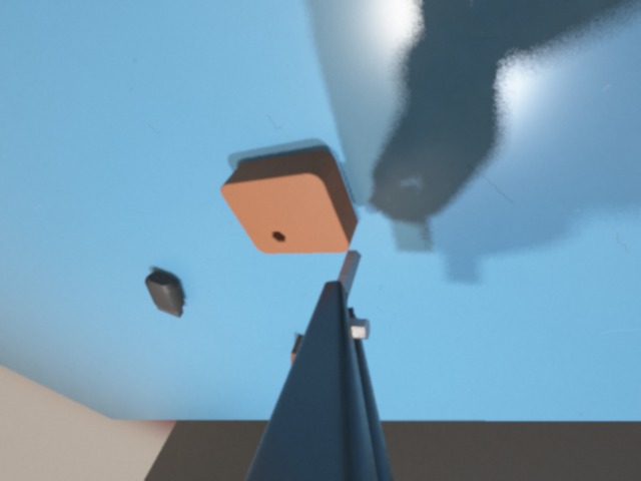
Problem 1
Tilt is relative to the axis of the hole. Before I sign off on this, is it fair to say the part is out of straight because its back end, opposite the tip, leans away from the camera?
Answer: No
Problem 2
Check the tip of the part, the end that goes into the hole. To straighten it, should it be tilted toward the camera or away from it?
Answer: Toward the camera
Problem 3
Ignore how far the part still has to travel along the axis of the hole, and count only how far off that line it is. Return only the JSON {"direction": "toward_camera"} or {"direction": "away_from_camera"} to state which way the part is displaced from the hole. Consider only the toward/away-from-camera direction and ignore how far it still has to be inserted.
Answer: {"direction": "toward_camera"}
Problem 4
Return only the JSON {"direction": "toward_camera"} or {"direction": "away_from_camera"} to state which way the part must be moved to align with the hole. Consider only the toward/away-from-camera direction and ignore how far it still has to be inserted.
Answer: {"direction": "away_from_camera"}
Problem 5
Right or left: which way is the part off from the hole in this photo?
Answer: It's off to the right.
